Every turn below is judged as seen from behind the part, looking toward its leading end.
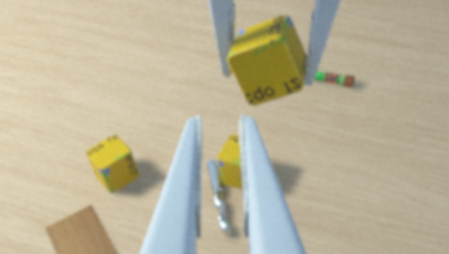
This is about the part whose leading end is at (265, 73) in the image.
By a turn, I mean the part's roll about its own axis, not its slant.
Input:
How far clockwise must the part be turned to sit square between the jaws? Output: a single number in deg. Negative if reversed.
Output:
-27
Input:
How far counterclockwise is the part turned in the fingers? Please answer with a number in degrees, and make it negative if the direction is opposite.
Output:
-27
